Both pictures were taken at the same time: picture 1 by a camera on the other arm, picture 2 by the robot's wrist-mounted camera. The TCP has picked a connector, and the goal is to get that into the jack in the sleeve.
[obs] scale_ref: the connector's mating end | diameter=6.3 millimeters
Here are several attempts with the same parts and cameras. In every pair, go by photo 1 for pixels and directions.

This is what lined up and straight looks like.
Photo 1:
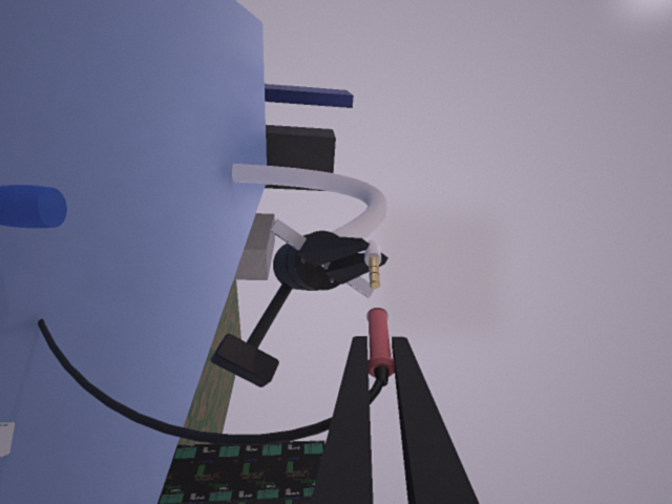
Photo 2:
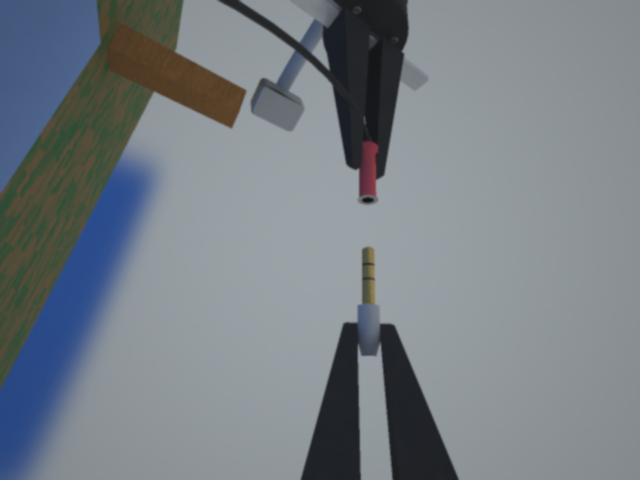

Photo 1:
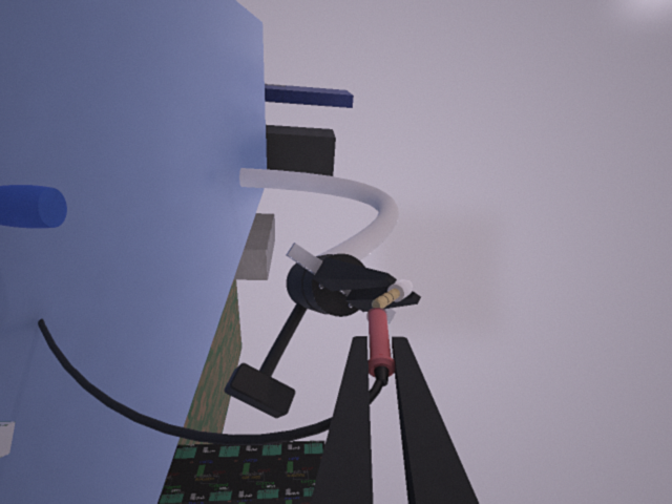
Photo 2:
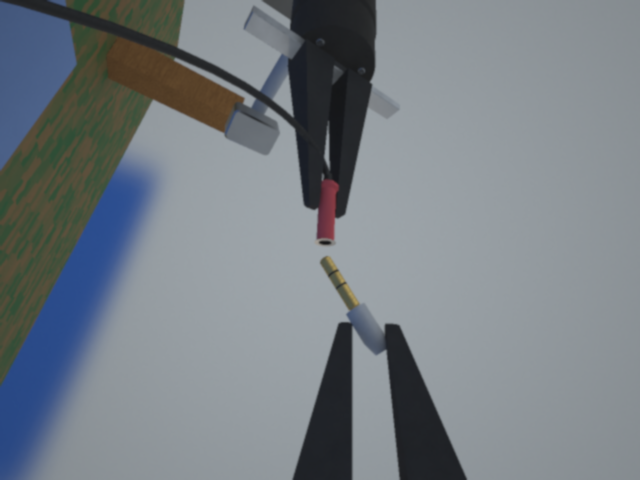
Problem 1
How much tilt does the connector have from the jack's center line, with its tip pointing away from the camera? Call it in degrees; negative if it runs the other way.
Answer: -23
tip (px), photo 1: [376, 305]

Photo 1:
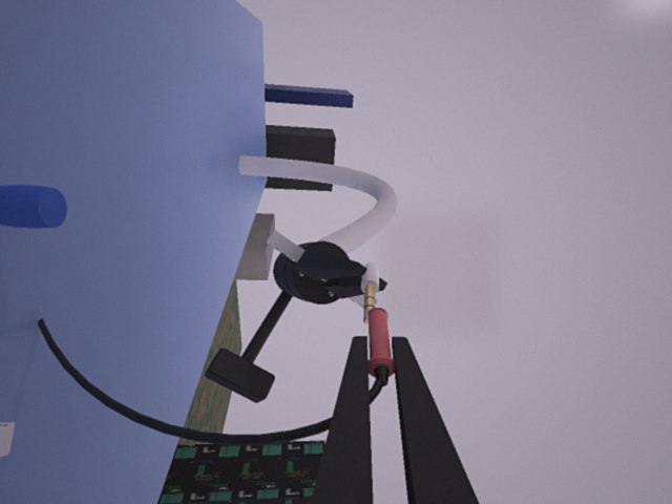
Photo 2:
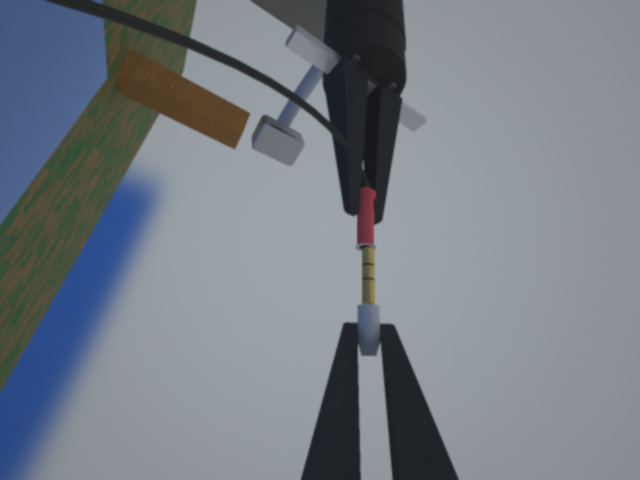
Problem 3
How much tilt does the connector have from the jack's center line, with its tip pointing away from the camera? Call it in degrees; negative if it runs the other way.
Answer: 2
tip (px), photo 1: [369, 321]

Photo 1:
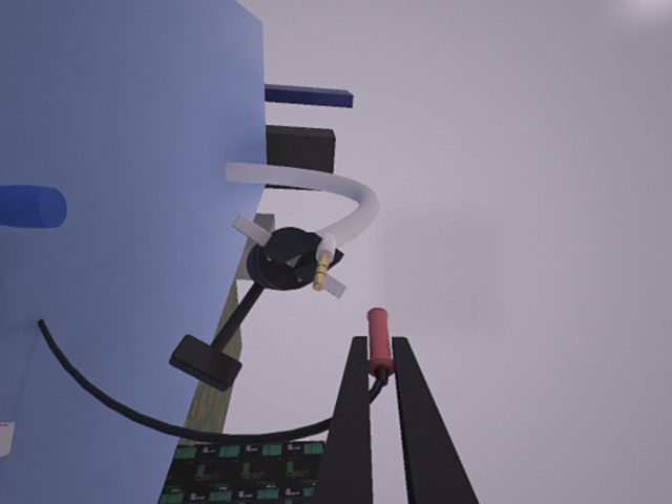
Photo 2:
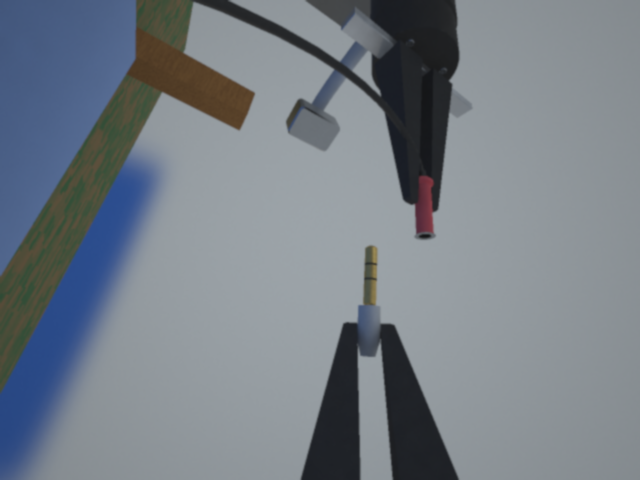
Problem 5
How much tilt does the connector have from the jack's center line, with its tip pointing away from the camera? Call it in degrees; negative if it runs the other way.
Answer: 4
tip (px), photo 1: [318, 287]

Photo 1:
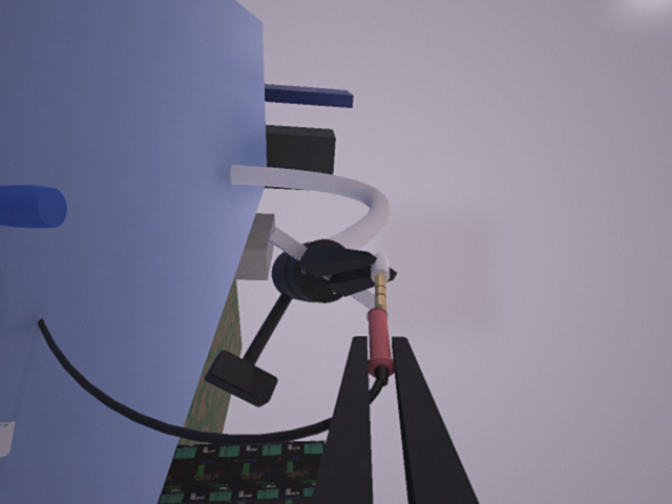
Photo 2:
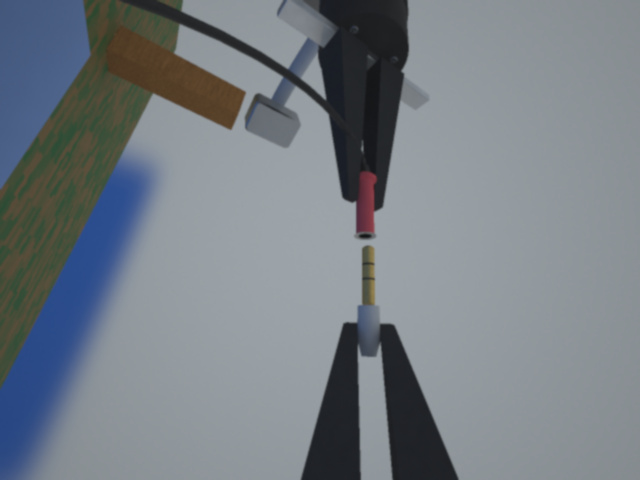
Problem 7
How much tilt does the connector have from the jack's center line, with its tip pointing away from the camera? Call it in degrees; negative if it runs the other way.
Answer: 3
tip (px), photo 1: [380, 309]
